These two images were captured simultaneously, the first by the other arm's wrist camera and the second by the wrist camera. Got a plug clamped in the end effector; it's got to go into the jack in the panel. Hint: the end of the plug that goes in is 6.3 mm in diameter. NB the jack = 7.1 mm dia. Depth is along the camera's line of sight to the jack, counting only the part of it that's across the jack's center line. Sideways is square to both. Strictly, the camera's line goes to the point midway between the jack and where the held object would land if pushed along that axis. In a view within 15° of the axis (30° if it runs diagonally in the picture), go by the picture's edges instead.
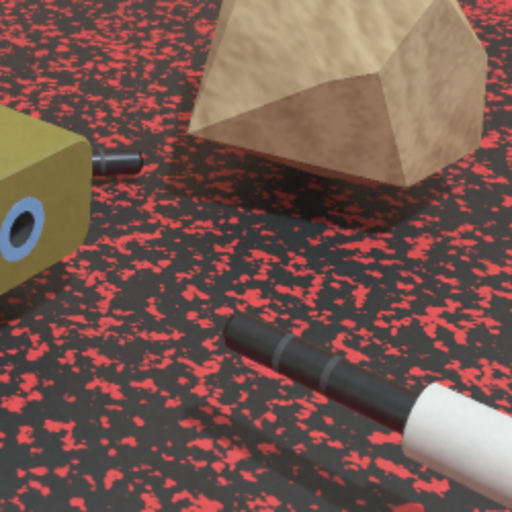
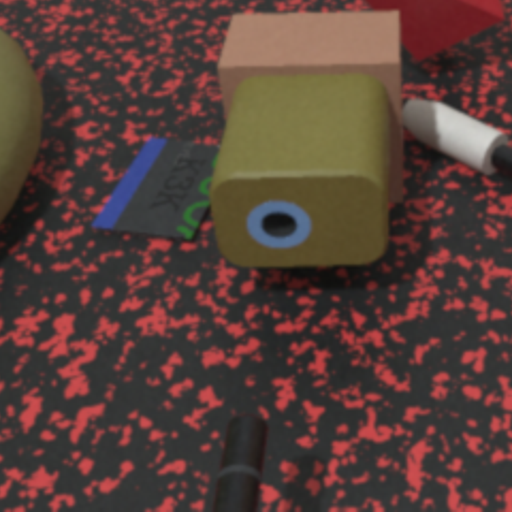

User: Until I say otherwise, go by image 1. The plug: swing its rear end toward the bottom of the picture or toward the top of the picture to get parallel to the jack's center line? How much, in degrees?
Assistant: up, 1°

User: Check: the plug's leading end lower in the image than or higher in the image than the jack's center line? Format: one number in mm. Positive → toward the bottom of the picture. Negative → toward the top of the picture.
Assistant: 0

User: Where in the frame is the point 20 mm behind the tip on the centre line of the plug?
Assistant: [353, 386]

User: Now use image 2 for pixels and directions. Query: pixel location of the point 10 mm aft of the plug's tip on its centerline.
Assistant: [238, 484]

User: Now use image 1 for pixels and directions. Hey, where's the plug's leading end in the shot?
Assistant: [230, 327]

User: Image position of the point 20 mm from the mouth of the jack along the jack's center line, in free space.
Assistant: [112, 271]

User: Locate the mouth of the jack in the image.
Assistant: [21, 229]

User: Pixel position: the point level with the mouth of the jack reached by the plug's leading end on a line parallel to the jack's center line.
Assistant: [22, 229]

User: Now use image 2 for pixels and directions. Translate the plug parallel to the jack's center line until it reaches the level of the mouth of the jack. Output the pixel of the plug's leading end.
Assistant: [279, 225]

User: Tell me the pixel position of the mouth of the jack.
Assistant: [279, 224]

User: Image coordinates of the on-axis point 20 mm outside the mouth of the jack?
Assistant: [266, 306]

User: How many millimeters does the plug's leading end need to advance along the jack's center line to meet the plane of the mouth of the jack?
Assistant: 43 mm

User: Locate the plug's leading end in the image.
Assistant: [248, 422]
